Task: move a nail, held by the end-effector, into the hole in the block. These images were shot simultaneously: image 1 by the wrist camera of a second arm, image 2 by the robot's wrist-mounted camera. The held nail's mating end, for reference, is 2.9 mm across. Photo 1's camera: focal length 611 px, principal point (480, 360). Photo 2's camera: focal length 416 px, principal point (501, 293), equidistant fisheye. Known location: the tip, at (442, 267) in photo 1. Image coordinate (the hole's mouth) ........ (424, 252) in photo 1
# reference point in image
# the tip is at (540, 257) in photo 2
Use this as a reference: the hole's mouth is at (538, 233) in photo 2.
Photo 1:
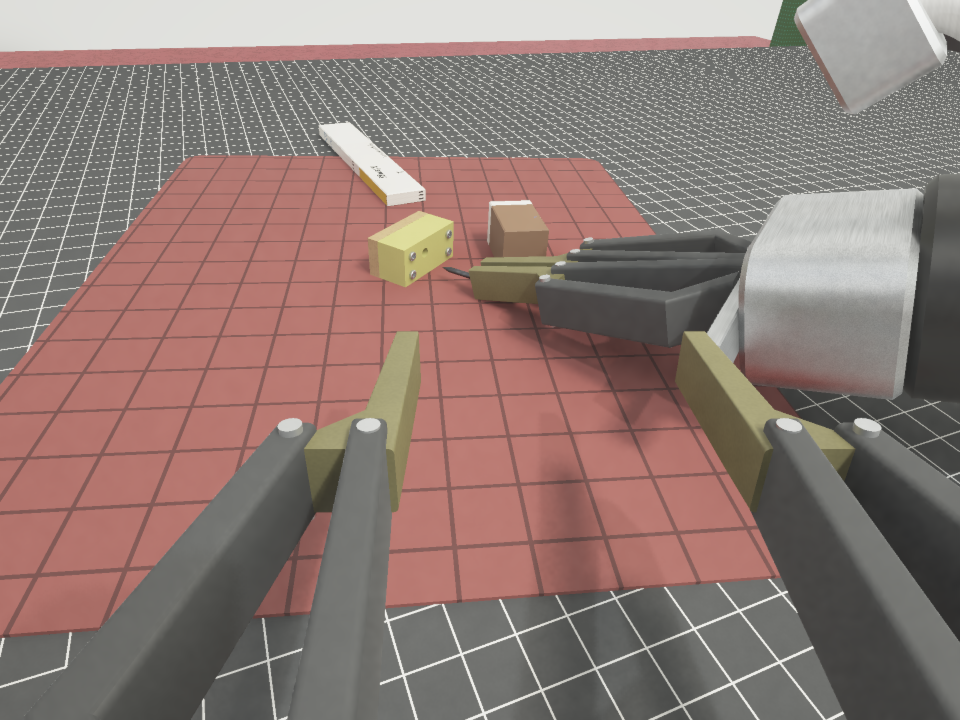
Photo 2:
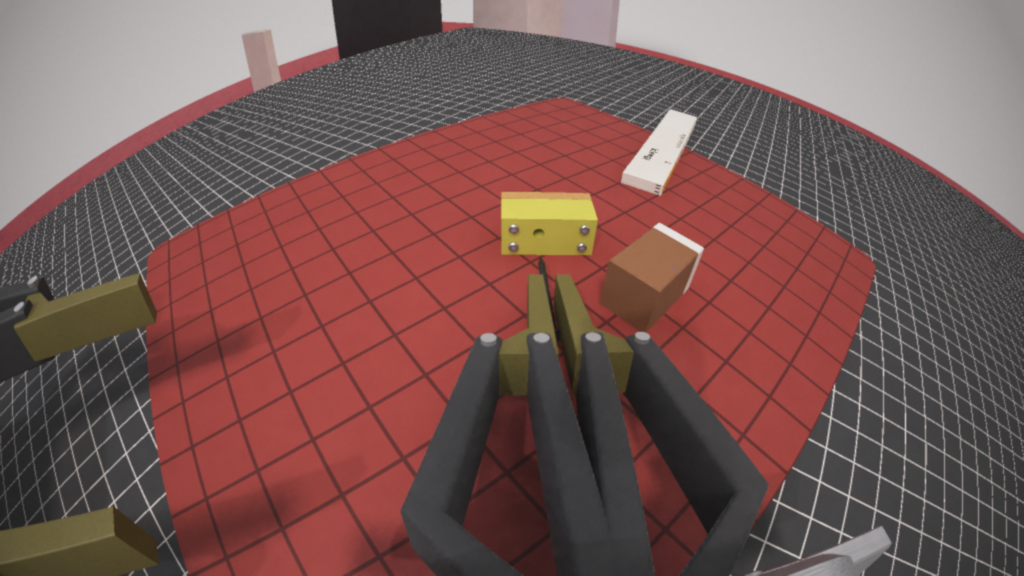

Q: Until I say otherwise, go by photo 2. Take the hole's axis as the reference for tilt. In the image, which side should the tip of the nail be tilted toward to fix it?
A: Right
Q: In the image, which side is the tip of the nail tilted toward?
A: Left
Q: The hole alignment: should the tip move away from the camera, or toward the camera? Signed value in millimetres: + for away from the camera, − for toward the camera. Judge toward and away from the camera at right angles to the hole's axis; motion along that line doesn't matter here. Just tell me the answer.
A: -5
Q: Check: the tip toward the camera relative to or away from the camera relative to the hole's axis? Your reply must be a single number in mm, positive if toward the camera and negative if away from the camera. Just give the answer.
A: -5
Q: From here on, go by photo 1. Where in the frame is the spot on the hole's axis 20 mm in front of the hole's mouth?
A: (457, 263)
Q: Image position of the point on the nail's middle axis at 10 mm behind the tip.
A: (459, 272)
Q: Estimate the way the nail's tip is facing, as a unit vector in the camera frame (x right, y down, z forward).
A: [-0.87, -0.32, 0.37]
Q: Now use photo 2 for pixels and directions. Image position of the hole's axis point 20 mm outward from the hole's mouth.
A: (542, 261)
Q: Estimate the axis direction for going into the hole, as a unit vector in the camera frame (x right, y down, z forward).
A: [0.00, -0.70, 0.71]
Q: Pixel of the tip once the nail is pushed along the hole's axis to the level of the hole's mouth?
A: (538, 241)
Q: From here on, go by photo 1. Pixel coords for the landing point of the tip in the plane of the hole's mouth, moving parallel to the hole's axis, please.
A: (425, 261)
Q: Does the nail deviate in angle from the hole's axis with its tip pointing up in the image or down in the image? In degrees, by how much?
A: Down, 1°
